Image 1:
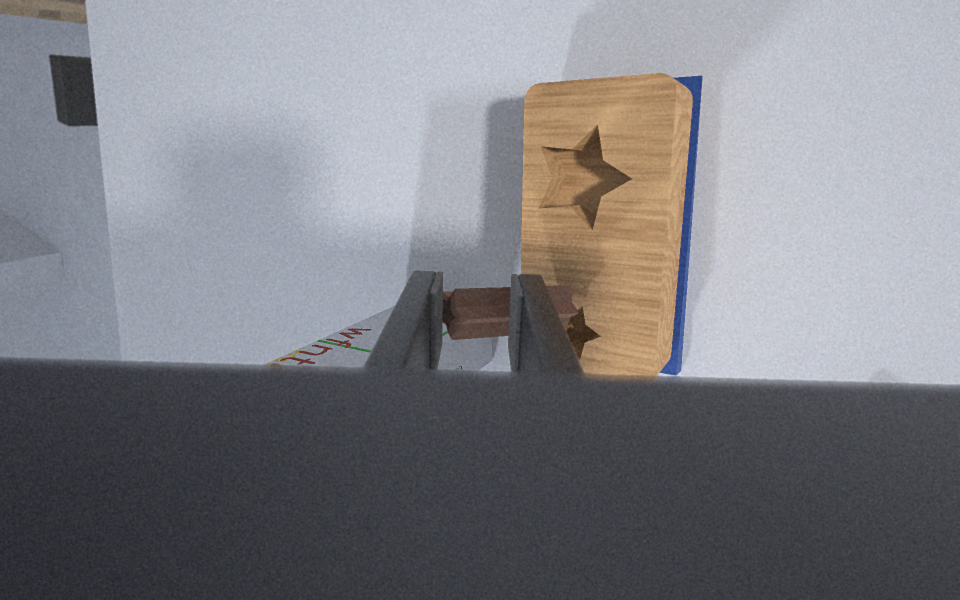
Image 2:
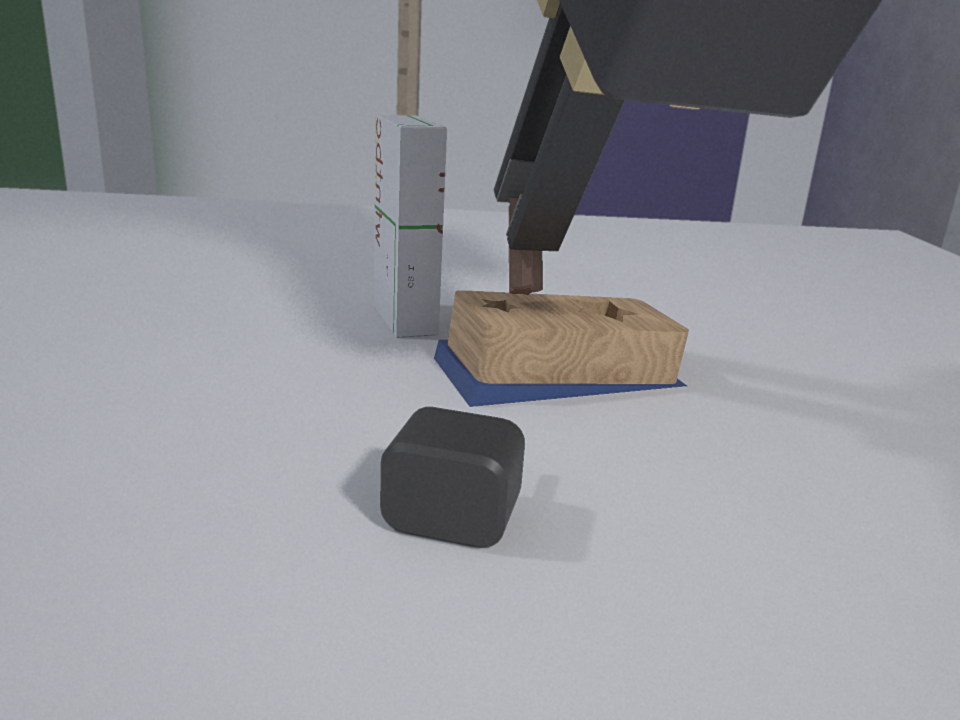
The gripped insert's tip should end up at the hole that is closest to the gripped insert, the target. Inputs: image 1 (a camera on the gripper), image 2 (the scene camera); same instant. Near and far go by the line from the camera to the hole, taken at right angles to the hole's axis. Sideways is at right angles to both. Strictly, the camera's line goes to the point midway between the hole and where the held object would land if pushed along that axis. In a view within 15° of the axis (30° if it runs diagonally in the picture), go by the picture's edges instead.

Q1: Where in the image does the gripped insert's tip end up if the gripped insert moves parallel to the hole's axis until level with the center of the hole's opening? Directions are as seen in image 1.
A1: (574, 302)

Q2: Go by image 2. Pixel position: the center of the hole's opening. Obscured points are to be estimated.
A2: (500, 305)

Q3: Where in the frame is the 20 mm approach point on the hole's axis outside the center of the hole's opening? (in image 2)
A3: (508, 252)

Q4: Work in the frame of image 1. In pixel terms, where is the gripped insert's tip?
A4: (566, 306)

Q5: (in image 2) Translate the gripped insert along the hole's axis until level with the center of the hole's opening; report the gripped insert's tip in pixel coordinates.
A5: (522, 306)

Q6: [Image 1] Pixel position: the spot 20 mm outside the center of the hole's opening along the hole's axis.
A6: (544, 350)

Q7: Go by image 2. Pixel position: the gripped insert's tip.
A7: (524, 291)

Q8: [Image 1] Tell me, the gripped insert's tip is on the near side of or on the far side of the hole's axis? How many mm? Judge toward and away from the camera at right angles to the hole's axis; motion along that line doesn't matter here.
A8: near side, 5 mm

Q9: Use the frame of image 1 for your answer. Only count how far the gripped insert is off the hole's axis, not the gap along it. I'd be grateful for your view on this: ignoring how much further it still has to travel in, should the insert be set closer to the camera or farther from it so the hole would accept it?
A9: farther

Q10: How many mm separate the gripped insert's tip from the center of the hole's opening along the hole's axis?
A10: 6 mm

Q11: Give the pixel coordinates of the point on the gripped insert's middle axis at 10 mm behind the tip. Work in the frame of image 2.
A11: (524, 266)

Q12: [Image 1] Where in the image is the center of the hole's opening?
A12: (572, 331)

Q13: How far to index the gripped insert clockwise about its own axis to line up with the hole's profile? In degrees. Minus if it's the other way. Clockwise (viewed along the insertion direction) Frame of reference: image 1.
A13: -2.5

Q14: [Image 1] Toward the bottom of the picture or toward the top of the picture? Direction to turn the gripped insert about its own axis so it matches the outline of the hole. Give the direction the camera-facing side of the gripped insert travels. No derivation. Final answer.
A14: up

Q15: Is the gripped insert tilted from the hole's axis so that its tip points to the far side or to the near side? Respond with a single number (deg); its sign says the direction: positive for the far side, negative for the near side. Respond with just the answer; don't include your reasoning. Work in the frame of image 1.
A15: -25.6

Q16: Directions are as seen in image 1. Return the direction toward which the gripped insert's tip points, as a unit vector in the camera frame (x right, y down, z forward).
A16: [0.89, -0.03, 0.45]

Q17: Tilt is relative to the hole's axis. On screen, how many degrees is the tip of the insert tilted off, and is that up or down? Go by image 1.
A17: 21.9°, down

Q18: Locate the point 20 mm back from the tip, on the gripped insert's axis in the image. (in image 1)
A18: (504, 309)

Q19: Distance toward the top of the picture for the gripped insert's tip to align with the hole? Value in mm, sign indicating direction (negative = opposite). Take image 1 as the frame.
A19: -7

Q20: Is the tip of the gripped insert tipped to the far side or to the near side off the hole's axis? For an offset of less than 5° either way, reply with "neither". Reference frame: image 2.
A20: near side

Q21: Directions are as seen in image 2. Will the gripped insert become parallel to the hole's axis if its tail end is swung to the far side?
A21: no
